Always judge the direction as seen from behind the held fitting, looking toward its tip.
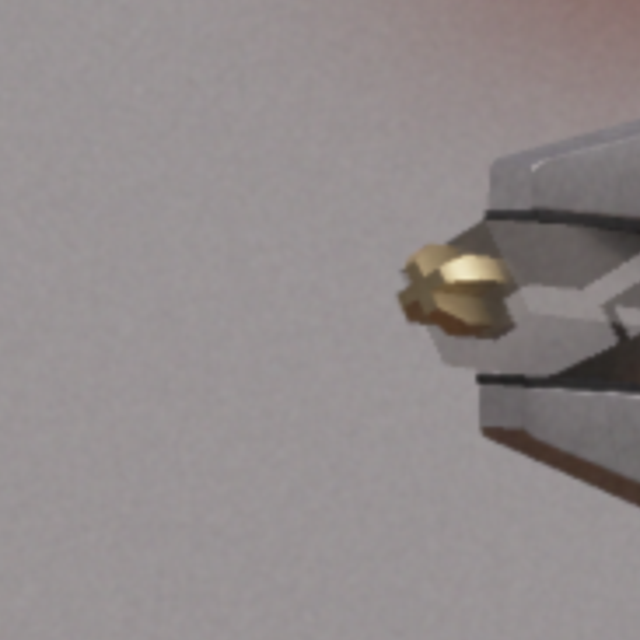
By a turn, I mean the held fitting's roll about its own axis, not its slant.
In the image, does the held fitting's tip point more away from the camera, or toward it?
Toward
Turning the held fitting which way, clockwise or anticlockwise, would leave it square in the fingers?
Anticlockwise
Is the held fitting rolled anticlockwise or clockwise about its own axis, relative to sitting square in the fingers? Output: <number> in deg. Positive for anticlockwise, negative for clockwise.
-31
